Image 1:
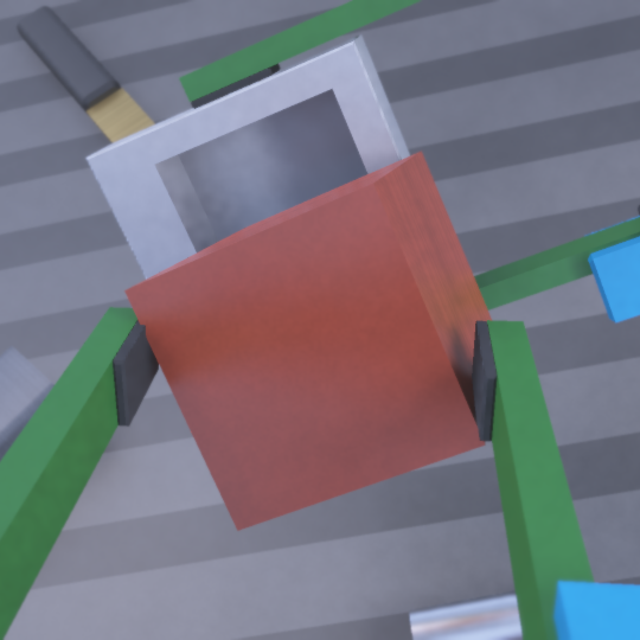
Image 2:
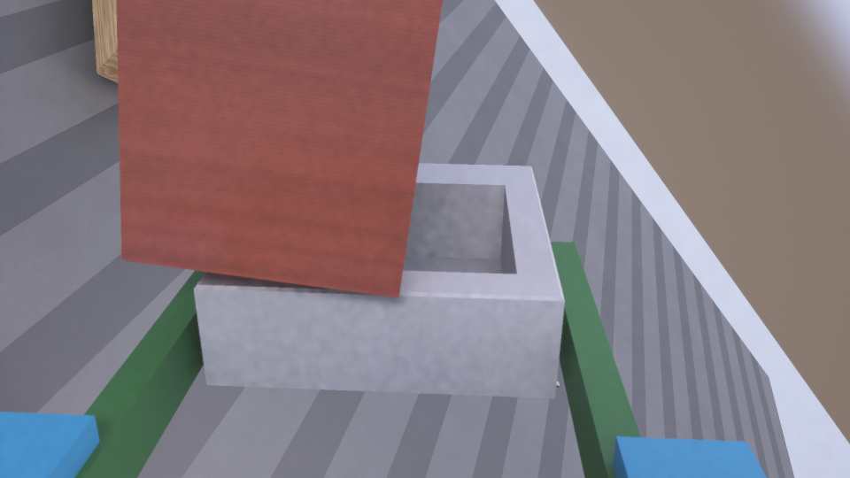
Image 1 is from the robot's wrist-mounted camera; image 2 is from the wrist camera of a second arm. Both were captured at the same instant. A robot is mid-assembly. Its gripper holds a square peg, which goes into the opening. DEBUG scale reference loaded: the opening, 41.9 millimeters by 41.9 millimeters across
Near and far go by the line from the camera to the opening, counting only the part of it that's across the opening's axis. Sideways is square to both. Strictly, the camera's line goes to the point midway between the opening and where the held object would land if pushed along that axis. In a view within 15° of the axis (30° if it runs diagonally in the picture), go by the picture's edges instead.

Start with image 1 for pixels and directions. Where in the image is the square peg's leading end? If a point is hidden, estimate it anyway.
x=369, y=279
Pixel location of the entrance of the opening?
x=281, y=217
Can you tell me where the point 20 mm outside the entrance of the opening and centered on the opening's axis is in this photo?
x=265, y=242
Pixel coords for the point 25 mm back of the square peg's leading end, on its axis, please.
x=350, y=304
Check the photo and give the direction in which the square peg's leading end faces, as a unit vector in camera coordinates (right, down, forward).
[0.18, -0.23, 0.96]
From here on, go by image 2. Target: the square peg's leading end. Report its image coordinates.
x=287, y=226
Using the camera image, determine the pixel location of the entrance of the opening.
x=400, y=220
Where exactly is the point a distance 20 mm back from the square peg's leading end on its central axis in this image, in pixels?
x=295, y=115
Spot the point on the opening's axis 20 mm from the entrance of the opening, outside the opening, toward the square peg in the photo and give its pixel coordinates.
x=400, y=119
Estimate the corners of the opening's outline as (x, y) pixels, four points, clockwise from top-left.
x=312, y=180, x=504, y=185, x=517, y=274, x=266, y=266
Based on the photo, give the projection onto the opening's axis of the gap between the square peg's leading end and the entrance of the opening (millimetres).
4.0
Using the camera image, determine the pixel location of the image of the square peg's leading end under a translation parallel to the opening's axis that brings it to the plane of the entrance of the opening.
x=288, y=246
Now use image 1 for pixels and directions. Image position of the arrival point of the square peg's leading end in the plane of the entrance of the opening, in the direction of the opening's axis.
x=371, y=274
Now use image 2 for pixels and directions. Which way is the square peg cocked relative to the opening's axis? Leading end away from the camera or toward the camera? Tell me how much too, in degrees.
0°
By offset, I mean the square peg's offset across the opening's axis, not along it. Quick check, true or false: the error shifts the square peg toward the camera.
True
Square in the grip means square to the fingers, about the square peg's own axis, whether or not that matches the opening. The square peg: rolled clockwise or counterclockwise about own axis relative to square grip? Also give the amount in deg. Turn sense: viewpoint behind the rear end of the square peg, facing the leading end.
25° counterclockwise
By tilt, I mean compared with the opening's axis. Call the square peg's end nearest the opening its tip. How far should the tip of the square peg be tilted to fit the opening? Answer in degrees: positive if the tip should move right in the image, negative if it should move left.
+8°
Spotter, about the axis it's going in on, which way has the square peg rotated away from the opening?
Counterclockwise
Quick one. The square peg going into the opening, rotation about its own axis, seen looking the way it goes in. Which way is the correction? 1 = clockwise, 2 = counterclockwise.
1
